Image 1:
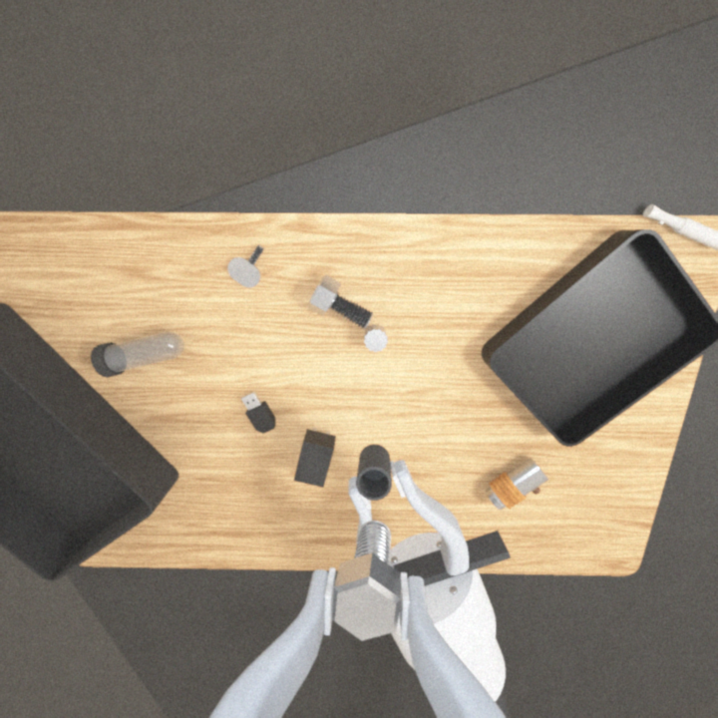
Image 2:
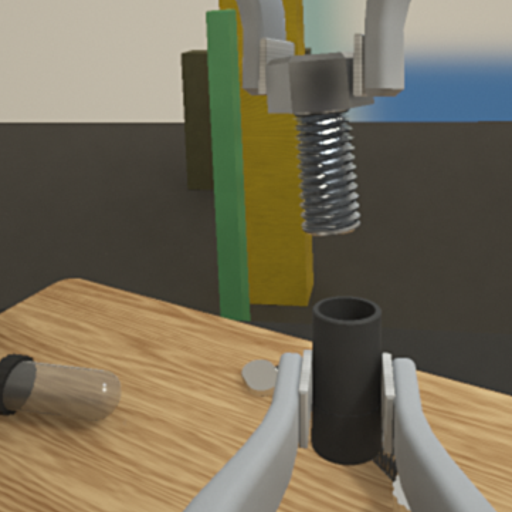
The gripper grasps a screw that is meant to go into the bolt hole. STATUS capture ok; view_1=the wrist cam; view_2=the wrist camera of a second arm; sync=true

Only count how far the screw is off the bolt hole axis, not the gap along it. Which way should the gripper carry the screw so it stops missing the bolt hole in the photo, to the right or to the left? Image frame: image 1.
It should carry it to the left.
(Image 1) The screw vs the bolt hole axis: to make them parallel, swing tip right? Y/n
No
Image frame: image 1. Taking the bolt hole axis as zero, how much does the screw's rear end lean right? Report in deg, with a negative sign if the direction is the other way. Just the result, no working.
-4
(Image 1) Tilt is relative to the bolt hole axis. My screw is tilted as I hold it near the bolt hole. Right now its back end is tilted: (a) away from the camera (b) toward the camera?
a
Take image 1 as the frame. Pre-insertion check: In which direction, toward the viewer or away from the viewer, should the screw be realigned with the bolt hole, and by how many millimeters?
Toward the viewer, 13 mm
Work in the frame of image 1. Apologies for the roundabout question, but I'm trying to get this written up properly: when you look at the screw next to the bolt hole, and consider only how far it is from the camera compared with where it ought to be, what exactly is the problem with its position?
It's too far from the camera
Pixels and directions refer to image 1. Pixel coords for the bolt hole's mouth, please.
(373, 484)
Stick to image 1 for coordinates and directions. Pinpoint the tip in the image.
(375, 533)
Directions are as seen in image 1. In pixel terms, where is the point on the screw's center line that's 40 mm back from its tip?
(366, 600)
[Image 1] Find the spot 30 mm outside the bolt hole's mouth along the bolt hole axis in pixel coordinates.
(373, 513)
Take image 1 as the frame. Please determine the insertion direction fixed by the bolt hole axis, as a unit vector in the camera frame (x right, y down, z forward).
[0.05, -0.14, 0.99]
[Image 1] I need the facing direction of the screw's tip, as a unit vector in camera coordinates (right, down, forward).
[0.12, -0.20, 0.97]
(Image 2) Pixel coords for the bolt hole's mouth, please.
(346, 308)
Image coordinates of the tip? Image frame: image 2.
(331, 227)
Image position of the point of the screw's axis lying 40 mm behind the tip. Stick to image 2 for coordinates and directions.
(318, 76)
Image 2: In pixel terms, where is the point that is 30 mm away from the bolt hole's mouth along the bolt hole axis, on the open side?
(347, 199)
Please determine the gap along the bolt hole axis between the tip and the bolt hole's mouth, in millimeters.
25 mm
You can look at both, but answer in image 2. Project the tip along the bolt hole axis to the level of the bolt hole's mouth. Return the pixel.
(330, 327)
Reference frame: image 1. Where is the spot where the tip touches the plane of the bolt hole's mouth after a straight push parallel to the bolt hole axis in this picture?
(375, 507)
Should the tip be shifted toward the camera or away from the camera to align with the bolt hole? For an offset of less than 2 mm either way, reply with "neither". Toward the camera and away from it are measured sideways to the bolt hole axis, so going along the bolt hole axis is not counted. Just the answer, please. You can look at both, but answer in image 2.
Away
